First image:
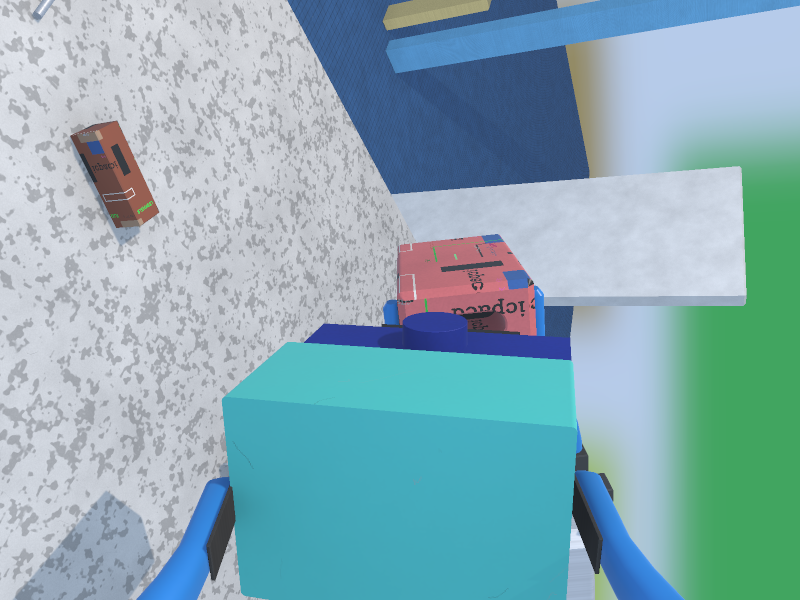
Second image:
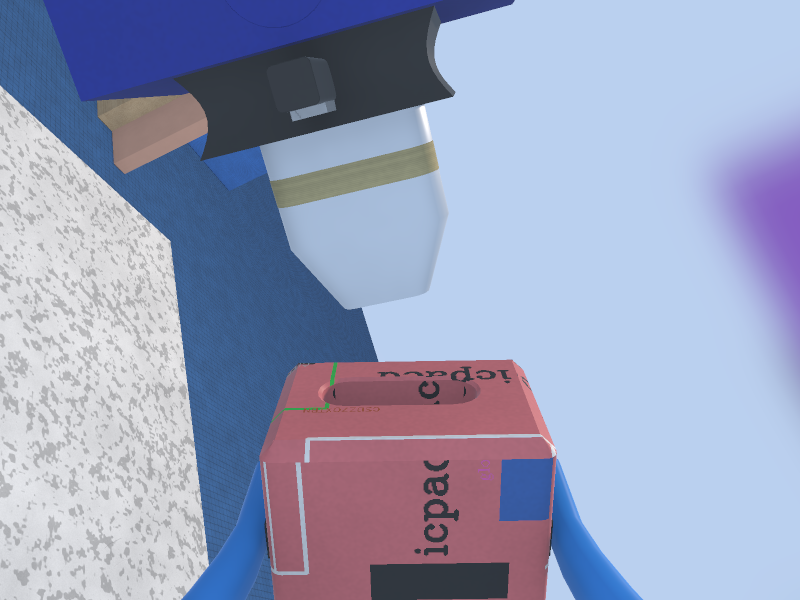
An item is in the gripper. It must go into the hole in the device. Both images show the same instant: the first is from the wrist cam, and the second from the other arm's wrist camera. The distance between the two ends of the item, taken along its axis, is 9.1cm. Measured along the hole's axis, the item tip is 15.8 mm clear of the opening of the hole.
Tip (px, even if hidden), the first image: (463, 340)
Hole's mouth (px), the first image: (465, 328)
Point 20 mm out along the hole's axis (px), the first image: (471, 351)
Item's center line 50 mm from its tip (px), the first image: (433, 414)
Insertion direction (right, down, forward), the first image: [0.00, -0.30, 0.95]
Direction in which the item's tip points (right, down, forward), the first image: [0.23, -0.28, 0.93]
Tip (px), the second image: (386, 297)
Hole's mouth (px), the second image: (399, 390)
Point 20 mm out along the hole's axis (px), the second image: (397, 276)
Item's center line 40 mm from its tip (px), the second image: (318, 40)
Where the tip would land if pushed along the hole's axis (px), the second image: (388, 384)
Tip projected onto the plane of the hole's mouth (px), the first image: (458, 323)
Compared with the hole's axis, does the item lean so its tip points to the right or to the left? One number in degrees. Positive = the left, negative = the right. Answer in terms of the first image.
-12
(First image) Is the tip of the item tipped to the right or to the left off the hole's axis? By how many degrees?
Right, 12 degrees
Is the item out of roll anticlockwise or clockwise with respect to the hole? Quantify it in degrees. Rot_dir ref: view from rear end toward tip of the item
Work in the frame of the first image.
Clockwise, 5 degrees
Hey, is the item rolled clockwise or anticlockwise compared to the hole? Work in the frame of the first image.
Clockwise
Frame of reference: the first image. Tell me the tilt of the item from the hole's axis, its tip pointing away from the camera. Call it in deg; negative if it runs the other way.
5
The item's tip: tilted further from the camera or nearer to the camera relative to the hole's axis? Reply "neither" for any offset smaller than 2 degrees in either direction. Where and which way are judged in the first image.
Further
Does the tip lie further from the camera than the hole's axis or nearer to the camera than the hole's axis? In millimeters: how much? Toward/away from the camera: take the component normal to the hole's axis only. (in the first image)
Nearer, 2.2 mm
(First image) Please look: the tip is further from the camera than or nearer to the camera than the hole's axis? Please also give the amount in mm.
Nearer, 2.2 mm
